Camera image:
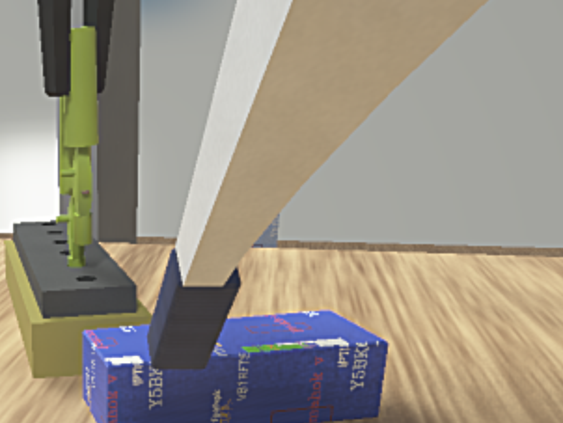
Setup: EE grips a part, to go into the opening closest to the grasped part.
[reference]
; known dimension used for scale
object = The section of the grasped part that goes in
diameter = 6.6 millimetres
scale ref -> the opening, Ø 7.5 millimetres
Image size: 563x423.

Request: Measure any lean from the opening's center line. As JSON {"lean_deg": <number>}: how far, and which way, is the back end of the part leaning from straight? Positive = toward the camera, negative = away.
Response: {"lean_deg": 3.7}
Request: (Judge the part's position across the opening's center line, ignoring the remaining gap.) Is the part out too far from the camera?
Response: Yes
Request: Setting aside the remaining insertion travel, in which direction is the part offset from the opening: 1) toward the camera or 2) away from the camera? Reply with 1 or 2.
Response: 2
